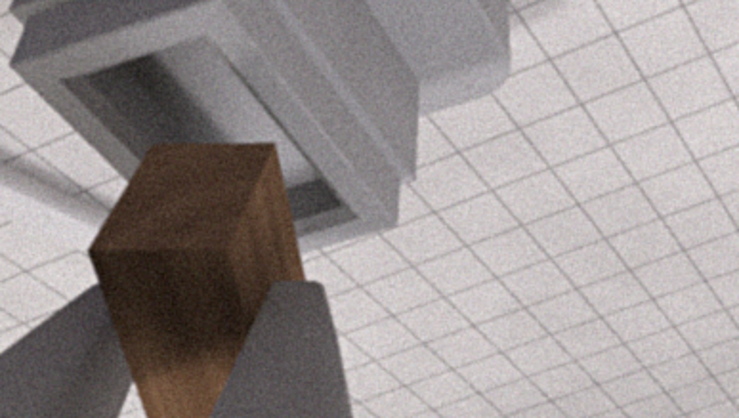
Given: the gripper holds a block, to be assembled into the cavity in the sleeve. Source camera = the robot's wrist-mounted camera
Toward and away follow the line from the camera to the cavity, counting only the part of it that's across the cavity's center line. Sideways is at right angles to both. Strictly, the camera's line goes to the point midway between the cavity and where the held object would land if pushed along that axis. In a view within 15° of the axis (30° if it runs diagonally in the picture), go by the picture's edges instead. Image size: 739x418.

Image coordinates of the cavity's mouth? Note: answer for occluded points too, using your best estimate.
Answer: (221, 155)
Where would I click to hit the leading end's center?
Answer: (241, 249)
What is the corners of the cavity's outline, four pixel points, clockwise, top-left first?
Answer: (80, 84), (201, 44), (343, 215), (238, 247)
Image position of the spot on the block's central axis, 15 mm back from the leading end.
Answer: (210, 320)
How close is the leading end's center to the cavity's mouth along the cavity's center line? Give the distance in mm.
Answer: 13.9 mm
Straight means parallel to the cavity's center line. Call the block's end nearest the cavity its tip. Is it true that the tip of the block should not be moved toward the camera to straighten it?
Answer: No
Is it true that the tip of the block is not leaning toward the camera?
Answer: Yes
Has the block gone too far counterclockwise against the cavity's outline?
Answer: No
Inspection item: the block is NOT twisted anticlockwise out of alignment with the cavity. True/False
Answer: True
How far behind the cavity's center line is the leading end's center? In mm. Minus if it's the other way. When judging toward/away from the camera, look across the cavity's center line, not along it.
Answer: 5.0
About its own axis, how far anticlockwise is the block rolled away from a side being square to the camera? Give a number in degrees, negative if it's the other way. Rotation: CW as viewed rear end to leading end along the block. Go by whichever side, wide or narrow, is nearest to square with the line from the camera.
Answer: 28
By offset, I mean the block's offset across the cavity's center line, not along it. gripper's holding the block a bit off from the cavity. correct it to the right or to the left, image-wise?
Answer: to the left
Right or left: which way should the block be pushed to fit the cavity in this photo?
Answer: It should be pushed to the left.
